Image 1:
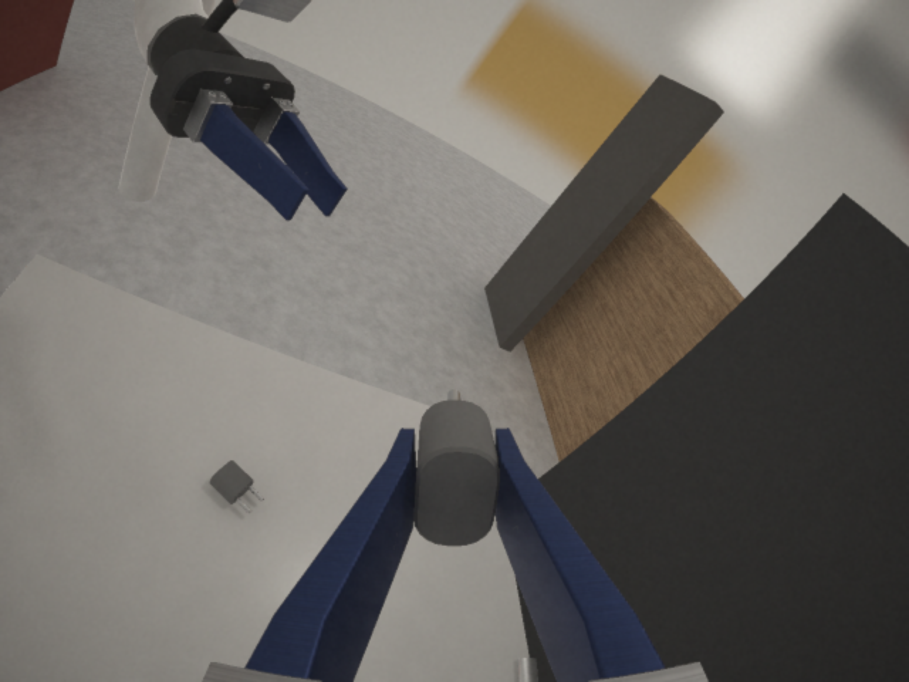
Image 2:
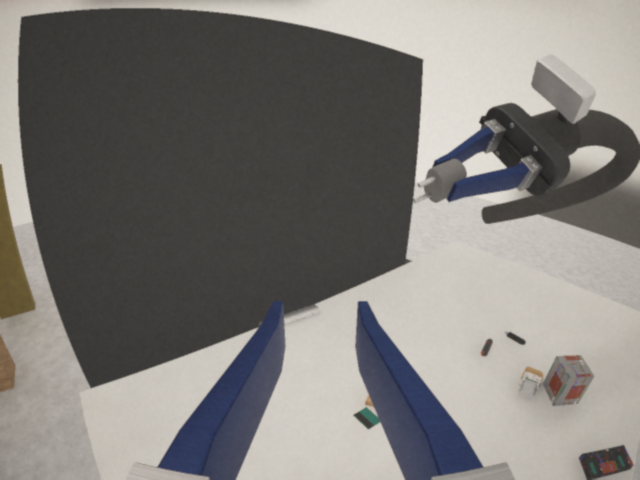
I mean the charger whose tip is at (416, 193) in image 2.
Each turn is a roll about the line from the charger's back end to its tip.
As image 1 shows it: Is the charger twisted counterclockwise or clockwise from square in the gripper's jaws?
clockwise
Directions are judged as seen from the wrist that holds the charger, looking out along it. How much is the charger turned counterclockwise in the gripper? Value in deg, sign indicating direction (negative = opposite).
-5
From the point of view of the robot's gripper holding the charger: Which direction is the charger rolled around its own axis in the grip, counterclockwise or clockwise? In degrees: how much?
clockwise, 5°
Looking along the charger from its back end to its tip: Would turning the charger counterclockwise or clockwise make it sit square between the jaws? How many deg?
counterclockwise, 5°
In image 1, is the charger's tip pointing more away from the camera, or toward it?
away
